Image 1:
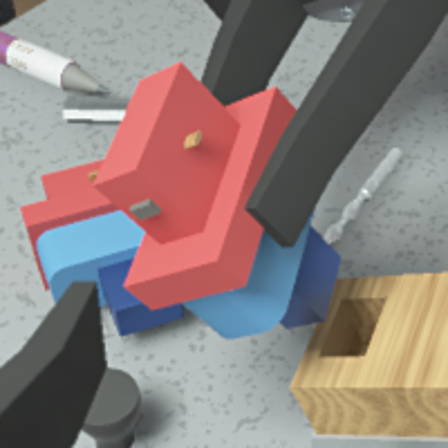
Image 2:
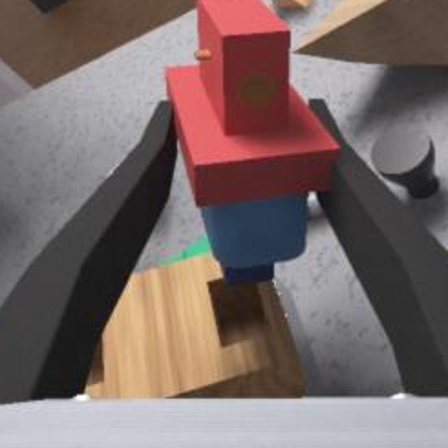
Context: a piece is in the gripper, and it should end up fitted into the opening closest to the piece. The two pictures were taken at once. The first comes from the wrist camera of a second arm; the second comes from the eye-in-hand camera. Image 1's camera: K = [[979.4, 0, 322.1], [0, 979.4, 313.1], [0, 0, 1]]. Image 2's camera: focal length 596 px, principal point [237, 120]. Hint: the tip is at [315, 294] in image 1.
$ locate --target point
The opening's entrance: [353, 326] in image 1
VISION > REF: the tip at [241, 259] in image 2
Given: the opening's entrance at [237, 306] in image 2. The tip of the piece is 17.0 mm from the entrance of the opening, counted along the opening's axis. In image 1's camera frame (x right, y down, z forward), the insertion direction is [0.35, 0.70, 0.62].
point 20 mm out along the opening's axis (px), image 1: [329, 278]
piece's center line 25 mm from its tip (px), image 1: [262, 243]
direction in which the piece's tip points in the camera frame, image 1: [0.57, 0.54, 0.61]
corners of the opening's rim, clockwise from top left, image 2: [206, 282], [252, 268], [271, 332], [221, 348]
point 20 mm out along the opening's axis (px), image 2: [225, 265]
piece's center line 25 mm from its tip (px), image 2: [240, 187]
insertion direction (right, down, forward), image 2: [0.18, 0.77, 0.61]
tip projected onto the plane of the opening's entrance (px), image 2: [250, 293]
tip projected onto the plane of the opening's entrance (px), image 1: [335, 334]
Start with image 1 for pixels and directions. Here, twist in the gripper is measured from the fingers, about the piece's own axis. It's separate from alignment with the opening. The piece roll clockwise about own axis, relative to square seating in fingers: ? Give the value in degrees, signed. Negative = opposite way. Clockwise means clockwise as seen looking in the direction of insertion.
-12
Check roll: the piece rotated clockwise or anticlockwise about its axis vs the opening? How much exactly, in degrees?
1 degree anticlockwise
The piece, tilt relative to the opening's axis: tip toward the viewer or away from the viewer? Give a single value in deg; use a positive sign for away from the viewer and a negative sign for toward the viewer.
1
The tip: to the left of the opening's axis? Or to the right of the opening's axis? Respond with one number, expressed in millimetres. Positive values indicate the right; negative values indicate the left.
-5.7
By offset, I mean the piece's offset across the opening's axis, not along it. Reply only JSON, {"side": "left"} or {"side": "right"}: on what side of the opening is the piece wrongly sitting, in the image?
{"side": "left"}
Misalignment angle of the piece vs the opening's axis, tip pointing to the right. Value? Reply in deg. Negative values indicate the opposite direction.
15
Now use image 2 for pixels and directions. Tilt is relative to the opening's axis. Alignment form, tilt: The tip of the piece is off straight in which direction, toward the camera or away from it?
The tip is off straight by 10° toward the camera.
